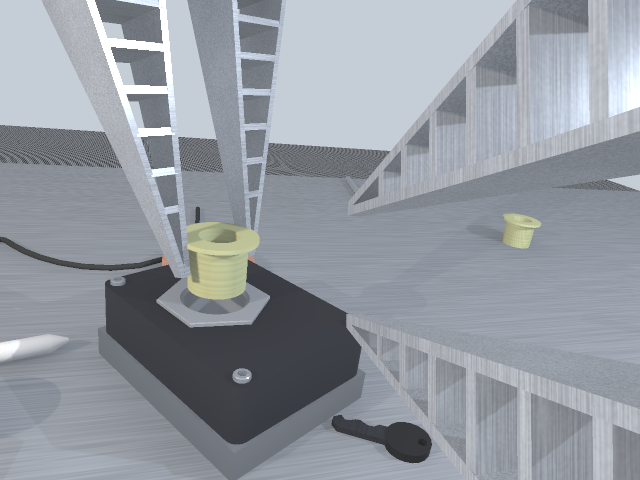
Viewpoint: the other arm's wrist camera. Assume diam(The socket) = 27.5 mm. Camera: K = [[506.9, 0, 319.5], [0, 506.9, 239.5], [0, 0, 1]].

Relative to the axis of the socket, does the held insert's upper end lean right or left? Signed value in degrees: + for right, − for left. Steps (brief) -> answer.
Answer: Bottom at [216, 286]
20 mm back along its center line: [219, 244]
If it were straight, that would be at [219, 244]
The difference has a component of 0.2 px left
At about 2.37 px/mm, that's 0.2 / 2.37 = 0.1 mm
Its upper end leans asin(0.1 / 20) = 0° that way
Final answer: 0
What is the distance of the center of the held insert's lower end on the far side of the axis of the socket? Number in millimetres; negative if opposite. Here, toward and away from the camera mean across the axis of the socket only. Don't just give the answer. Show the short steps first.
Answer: Bottom at [216, 286], socket at [215, 297]
Gap along the axis ≈ 4.9 mm
Pushed straight in, it lands at [216, 295]
Its miss has a component of 1.2 px farther from the camera
Scale that way ≈ 1.06 px/mm
Offset = 1.2 / 1.06 = 1.1 mm
Final answer: 1.1
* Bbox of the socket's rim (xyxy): [183, 283, 246, 312]
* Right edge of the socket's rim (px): [246, 298]
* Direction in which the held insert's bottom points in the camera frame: [-0.12, 0.93, 0.35]
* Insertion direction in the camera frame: [-0.12, 0.93, 0.35]
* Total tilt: 0 deg
